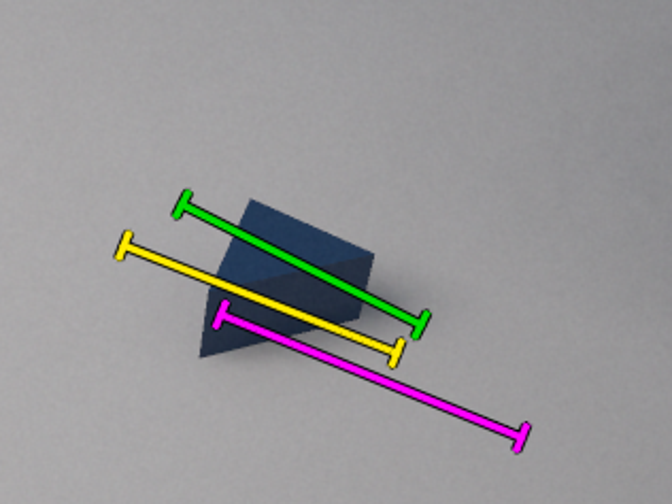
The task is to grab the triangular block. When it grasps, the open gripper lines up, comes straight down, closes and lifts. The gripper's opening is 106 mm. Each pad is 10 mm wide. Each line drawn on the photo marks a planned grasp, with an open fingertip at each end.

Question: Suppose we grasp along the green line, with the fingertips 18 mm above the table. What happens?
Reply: It's held firmly, and lifts cleanly.
